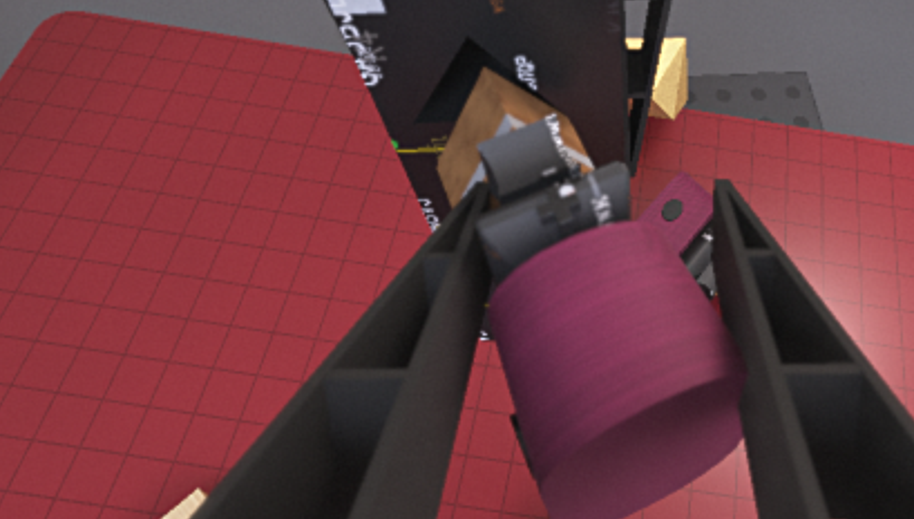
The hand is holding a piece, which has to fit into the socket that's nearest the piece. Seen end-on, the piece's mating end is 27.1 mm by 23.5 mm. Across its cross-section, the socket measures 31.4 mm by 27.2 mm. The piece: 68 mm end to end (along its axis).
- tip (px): [496, 115]
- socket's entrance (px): [482, 94]
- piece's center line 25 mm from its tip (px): [544, 222]
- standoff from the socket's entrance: 7.2 mm
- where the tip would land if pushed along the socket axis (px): [497, 84]
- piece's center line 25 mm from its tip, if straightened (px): [490, 236]
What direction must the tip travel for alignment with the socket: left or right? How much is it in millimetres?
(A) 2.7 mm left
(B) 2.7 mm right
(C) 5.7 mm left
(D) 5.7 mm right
A
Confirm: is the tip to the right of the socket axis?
yes
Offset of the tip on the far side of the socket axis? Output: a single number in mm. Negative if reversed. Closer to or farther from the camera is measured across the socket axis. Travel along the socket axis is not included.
-3.5
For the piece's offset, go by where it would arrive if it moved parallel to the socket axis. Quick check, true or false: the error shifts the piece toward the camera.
True
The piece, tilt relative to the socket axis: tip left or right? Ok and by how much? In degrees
left, 21 deg
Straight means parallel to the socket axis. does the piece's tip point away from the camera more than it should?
yes
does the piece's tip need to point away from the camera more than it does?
no
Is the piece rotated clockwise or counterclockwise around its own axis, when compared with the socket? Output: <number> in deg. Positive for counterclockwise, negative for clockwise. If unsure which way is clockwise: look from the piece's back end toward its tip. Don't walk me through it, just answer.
0
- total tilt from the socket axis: 22 deg
